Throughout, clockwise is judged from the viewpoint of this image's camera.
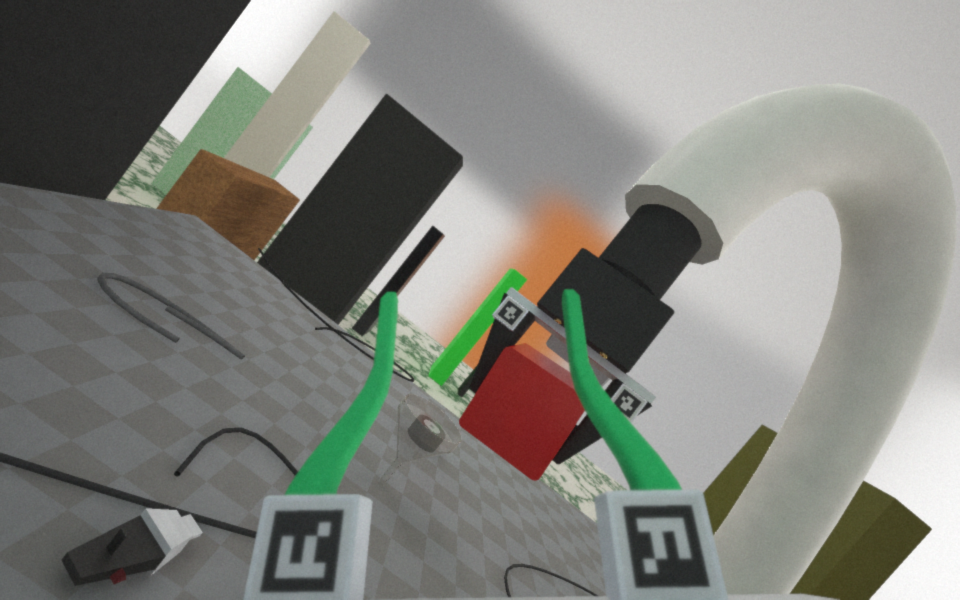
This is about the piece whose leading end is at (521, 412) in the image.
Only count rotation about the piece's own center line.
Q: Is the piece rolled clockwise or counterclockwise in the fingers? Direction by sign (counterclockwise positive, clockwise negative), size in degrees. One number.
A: 4.7
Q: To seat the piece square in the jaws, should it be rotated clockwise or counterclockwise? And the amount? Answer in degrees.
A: clockwise, 4.7°
